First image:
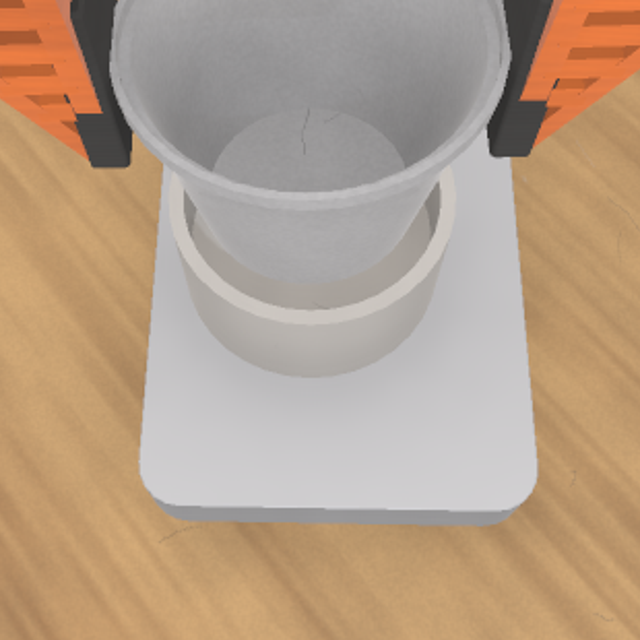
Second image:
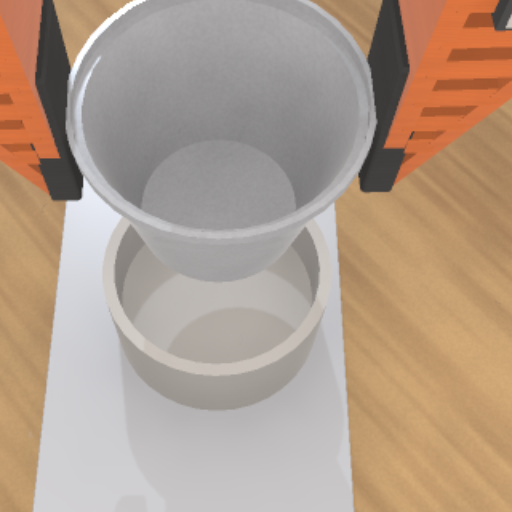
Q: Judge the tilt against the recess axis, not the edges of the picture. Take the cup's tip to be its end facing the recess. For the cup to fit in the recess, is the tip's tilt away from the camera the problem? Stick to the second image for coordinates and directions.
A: Yes
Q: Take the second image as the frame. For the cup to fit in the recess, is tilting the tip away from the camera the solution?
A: No
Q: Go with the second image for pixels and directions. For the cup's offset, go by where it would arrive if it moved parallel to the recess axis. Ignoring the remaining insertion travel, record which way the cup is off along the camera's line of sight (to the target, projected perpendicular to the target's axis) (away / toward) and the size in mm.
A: Away, 7.3 mm
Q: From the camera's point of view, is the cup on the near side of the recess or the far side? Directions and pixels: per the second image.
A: The far side.
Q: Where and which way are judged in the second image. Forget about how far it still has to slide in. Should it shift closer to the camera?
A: Yes
